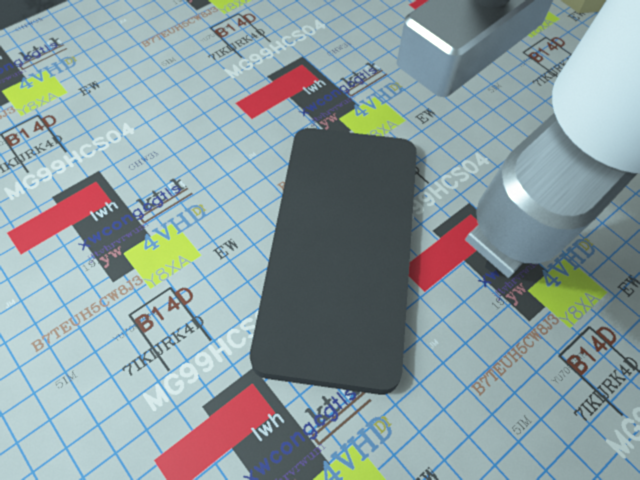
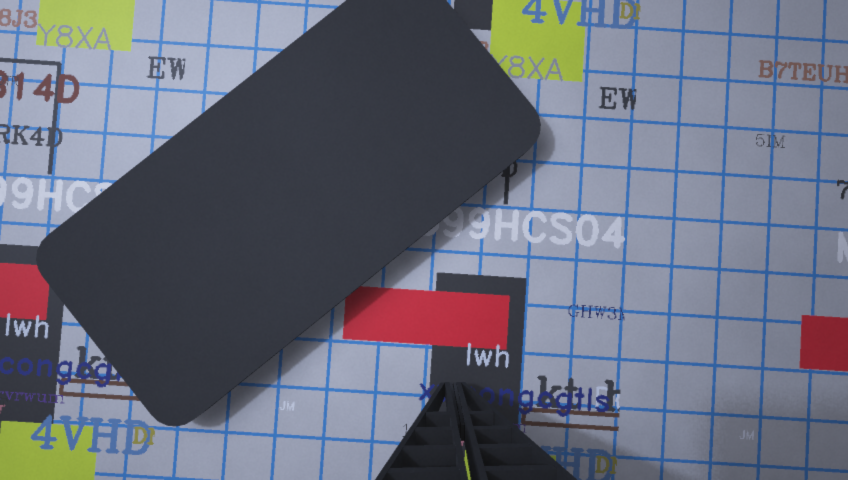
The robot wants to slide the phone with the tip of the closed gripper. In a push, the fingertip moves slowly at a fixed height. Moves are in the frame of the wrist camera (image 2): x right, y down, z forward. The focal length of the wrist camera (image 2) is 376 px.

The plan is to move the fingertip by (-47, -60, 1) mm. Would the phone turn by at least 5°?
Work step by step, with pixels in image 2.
The push goes from (452, 389) to (317, 216).
In image 2, it goes mostly up.
The center of mass is at (295, 193).
The push's line passes through the center of mass.
Pushing up, through the center of mass, slides it with almost no turn.
Answer: No.
